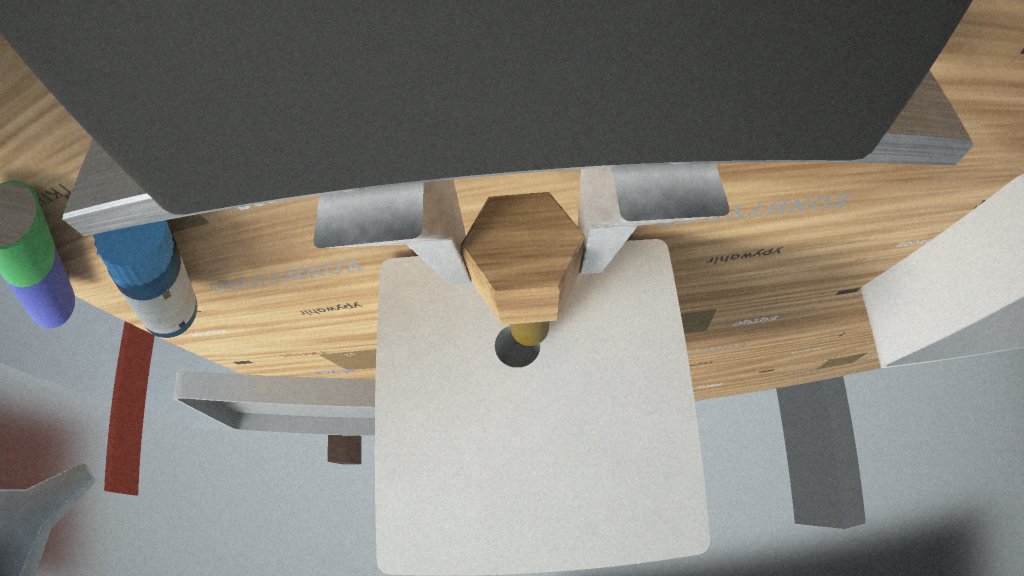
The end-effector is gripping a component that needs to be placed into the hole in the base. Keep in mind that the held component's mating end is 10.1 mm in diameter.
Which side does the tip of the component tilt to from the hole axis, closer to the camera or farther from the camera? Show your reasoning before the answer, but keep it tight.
Tip at (530, 328)
50 mm back along its center line: (523, 249)
If it were straight, that would be at (522, 236)
The difference has a component of 12.5 px closer to the camera
At about 5.0 px/mm, that's 12.5 / 5.0 = 2.5 mm
Its rear end leans asin(2.5 / 50) = 3° that way, so its tip points farther from the camera
Answer: Farther
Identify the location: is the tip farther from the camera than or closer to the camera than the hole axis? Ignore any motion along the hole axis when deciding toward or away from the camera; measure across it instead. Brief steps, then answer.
Tip at (530, 328), hole at (517, 345)
Gap along the axis ≈ 1.2 mm
Pushed straight in, it lands at (530, 330)
Its miss has a component of 13.8 px farther from the camera
Scale that way ≈ 3.58 px/mm
Offset = 13.8 / 3.58 = 3.9 mm
Answer: Farther
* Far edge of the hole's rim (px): (515, 324)
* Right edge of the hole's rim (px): (540, 342)
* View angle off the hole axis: 17°
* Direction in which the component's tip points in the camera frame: [0.06, 0.35, 0.94]
